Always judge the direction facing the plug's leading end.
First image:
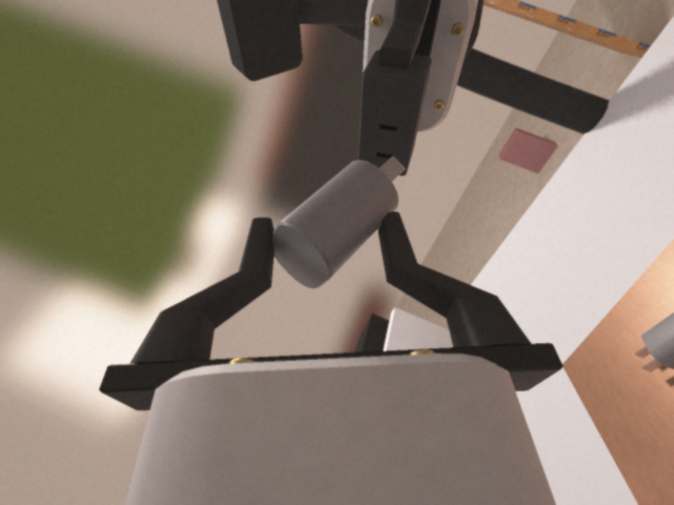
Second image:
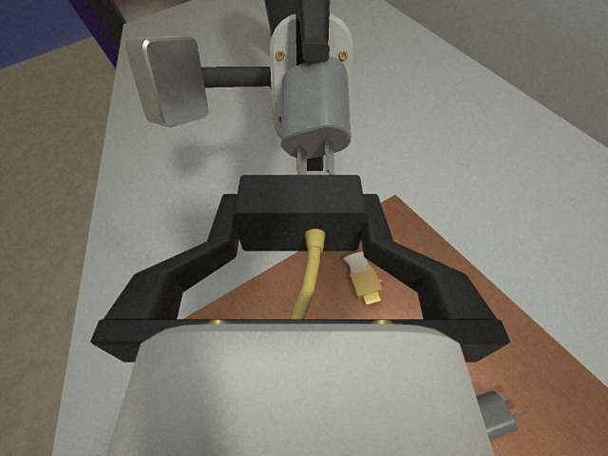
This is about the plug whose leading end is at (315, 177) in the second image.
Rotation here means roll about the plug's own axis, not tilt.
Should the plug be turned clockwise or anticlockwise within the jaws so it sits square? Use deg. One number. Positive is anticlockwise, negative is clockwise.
-26.4
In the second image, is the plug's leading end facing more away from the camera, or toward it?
toward
